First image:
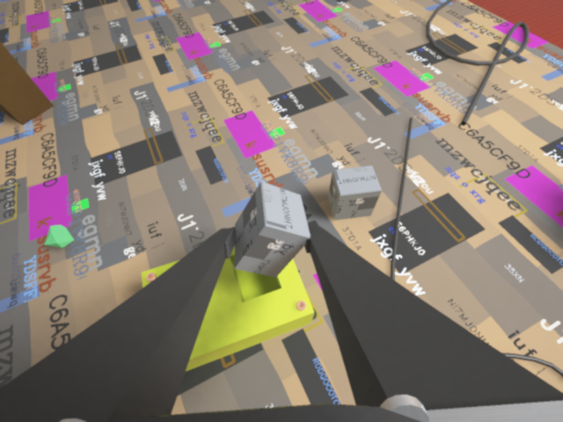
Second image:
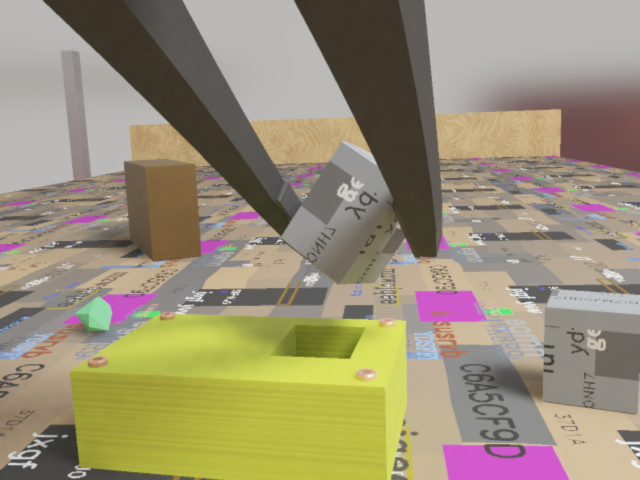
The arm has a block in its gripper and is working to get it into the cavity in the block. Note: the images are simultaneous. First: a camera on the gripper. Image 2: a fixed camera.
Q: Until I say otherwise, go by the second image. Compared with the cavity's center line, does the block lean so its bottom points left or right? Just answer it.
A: Left
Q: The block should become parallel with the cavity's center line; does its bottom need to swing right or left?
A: Right
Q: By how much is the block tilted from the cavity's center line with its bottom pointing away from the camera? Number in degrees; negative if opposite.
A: +4.0
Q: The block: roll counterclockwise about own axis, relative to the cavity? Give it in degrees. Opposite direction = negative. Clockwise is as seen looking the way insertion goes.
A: -15.8
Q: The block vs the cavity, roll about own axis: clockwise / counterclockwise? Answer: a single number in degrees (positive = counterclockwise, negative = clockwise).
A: -15.8
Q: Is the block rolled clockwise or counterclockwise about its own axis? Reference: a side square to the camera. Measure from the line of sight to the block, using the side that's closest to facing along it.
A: Clockwise
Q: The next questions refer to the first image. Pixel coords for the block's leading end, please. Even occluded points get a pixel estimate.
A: (254, 250)
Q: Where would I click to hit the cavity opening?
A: (254, 271)
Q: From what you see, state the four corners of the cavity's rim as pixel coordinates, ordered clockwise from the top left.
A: (229, 256), (266, 244), (281, 288), (242, 302)
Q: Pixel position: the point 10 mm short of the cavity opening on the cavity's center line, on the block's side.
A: (252, 265)
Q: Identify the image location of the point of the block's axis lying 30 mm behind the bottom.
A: (281, 213)
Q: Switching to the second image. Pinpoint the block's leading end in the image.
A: (328, 262)
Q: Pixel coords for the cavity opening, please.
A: (320, 340)
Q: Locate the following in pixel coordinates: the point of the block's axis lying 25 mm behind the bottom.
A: (374, 193)
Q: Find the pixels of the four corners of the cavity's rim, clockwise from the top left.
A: (295, 324), (365, 327), (350, 359), (269, 355)
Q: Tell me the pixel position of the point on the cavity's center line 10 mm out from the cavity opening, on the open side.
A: (319, 308)
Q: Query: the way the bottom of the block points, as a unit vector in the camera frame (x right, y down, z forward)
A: [-0.53, 0.82, 0.20]
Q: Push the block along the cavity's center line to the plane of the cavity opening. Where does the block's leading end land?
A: (331, 339)
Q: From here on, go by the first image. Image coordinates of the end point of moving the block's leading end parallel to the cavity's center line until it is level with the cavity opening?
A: (259, 267)
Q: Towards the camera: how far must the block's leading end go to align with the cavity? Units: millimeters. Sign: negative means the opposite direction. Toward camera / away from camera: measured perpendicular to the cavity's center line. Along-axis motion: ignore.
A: +2
